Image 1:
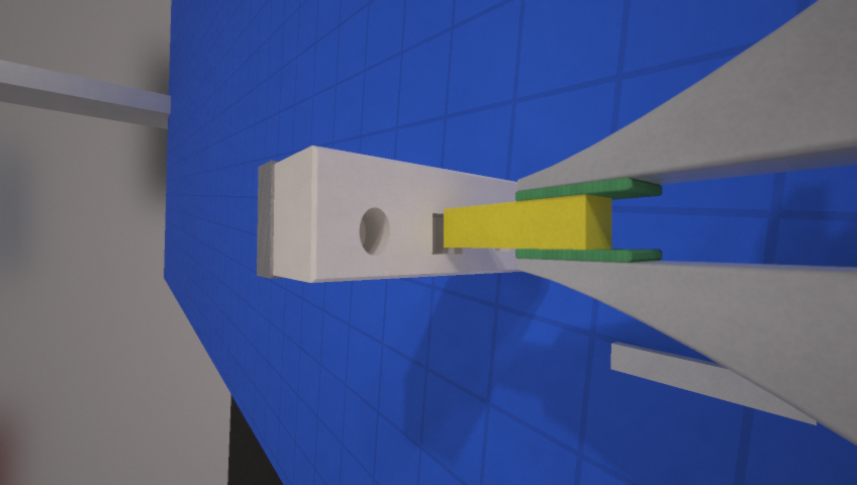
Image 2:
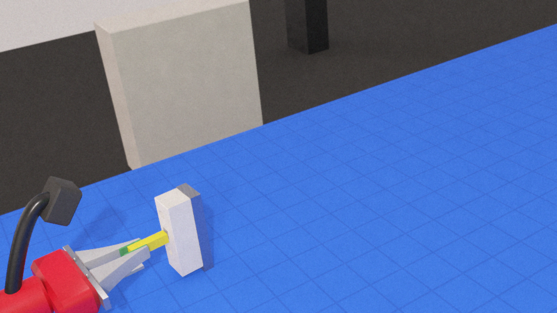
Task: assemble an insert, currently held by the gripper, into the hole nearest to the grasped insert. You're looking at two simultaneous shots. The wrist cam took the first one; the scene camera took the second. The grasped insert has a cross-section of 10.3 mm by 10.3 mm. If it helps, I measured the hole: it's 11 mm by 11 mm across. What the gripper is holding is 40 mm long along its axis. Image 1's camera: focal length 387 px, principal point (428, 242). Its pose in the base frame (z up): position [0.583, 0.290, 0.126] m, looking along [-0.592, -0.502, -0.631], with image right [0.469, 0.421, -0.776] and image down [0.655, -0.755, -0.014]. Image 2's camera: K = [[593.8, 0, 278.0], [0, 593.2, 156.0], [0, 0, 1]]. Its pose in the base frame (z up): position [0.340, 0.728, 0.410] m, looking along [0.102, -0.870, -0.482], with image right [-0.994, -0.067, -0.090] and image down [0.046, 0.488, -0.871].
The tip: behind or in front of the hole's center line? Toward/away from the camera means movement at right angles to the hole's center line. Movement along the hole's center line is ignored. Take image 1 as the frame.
Behind
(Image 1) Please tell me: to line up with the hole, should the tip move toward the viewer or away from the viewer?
Toward
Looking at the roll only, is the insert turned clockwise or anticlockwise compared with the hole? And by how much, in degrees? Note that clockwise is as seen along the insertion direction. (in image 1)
Anticlockwise, 0.8 degrees
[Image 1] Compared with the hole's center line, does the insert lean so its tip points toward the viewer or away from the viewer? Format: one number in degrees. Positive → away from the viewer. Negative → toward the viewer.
0.0
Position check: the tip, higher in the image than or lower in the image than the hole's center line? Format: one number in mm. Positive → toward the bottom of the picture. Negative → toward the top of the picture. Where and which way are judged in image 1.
-1.5
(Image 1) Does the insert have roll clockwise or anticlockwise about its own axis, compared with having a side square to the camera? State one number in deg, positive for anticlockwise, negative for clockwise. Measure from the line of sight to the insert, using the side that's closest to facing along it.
-3.0
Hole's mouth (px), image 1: (447, 234)
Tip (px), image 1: (457, 228)
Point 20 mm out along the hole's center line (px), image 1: (505, 232)
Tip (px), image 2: (165, 236)
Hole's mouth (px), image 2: (165, 233)
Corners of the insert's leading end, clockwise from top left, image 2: (162, 230), (167, 234), (169, 242), (164, 238)
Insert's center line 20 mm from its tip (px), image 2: (148, 244)
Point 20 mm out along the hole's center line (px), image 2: (148, 241)
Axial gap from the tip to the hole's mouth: 1.3 mm
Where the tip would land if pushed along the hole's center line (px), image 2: (167, 235)
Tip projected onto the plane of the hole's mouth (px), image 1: (454, 228)
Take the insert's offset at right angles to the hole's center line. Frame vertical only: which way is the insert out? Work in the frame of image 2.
Toward the bottom
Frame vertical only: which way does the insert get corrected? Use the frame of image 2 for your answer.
Toward the top
